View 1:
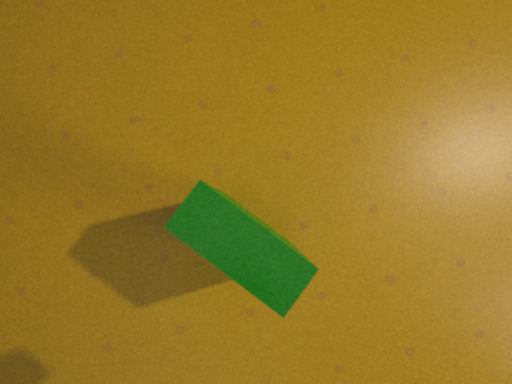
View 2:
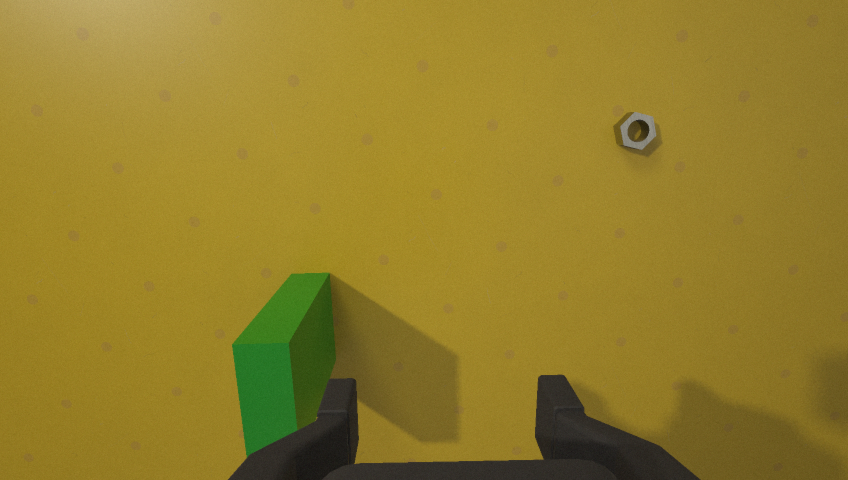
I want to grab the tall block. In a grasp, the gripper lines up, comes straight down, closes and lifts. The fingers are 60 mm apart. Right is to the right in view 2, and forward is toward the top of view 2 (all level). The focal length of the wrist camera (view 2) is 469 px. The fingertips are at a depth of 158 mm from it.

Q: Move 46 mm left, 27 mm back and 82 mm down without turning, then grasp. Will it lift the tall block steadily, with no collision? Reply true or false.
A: false

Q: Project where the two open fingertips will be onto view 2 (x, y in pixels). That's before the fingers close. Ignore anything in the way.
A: (288, 363) and (405, 361)

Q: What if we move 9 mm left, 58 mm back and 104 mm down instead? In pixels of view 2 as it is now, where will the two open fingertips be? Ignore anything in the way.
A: (365, 393) and (469, 391)

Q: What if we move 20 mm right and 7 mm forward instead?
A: (416, 390) and (595, 387)

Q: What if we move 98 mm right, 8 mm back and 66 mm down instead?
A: (579, 343) and (702, 341)
